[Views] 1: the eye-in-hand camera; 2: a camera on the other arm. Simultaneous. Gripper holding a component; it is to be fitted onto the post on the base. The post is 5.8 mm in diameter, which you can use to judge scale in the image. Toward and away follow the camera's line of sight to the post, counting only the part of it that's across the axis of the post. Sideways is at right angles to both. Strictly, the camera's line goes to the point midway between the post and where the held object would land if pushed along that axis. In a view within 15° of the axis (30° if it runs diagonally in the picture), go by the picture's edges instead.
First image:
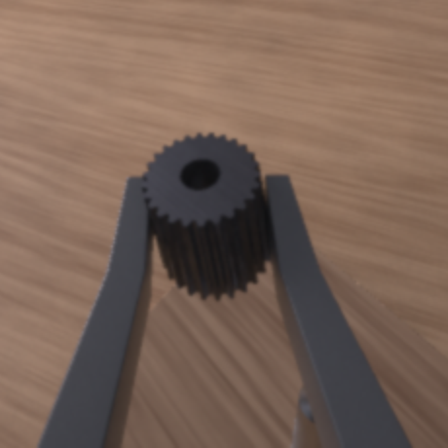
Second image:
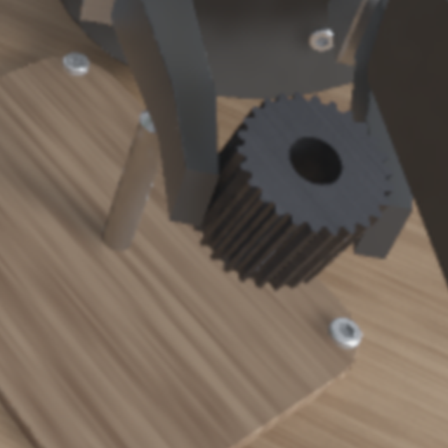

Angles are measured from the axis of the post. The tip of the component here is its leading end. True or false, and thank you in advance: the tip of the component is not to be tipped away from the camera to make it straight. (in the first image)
False
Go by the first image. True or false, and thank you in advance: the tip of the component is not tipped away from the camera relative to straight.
True
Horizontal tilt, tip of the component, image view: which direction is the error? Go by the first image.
Right
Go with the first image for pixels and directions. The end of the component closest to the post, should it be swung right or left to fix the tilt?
It should be swung left.
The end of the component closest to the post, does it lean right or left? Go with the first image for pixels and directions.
It leans right.
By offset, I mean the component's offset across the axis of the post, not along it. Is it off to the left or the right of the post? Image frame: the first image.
left
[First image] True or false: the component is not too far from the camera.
False
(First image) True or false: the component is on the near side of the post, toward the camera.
False
